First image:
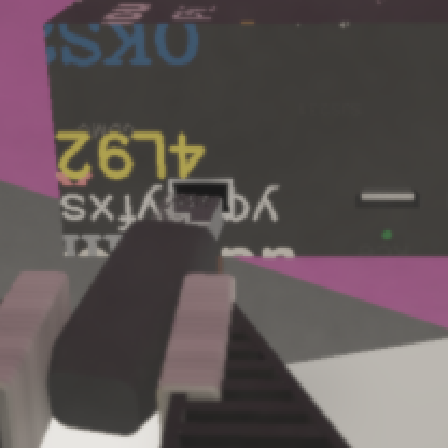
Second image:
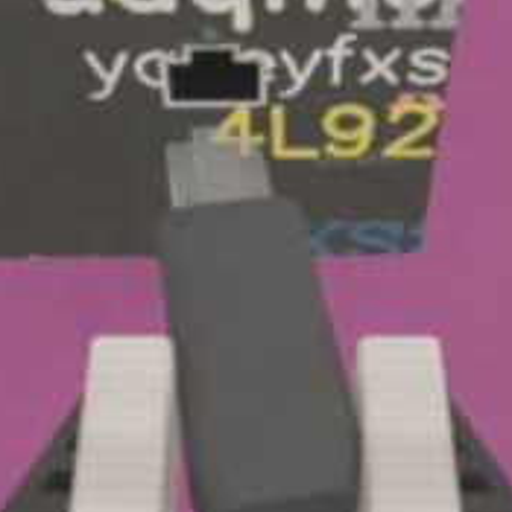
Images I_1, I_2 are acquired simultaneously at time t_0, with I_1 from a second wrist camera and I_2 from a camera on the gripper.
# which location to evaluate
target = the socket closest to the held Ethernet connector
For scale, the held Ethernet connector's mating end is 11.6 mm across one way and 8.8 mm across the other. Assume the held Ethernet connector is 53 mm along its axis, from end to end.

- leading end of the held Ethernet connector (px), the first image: (194, 208)
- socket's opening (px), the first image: (201, 197)
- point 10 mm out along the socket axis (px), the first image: (196, 218)
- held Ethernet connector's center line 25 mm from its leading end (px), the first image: (155, 283)
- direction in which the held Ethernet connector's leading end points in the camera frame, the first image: [0.18, -0.39, 0.90]
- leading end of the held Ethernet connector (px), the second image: (212, 157)
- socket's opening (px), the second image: (214, 81)
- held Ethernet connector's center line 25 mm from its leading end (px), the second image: (241, 301)
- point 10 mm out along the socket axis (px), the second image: (211, 135)
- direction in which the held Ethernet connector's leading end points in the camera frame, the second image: [-0.16, -0.68, 0.72]
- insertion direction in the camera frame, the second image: [0.00, -0.76, 0.64]
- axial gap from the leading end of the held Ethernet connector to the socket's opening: 11 mm
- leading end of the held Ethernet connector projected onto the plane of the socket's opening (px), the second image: (215, 96)
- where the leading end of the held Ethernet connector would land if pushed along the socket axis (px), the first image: (200, 185)
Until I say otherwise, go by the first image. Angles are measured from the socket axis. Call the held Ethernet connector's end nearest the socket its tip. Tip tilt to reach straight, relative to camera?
8° away from the camera.
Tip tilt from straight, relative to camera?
8° toward the camera.
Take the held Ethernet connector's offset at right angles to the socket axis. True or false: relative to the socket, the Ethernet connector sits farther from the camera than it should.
False
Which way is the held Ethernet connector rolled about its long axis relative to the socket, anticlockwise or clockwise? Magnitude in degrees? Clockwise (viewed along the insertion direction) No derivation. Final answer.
1° clockwise
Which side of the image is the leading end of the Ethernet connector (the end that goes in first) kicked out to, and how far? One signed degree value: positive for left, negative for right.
-7°
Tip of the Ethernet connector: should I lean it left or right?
Left.
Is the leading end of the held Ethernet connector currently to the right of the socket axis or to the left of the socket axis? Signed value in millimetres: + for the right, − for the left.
-1
